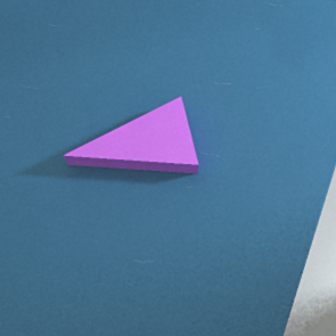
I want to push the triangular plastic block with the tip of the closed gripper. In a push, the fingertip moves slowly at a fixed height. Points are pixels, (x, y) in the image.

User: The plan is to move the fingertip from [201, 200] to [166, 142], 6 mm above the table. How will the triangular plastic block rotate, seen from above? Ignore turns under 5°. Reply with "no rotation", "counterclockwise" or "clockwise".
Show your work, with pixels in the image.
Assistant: In the image, it goes mostly up.
The center of mass is at [148, 143].
The push's line passes right of the center of mass.
Pushing up, right of the center of mass, turns it counterclockwise.
Answer: counterclockwise
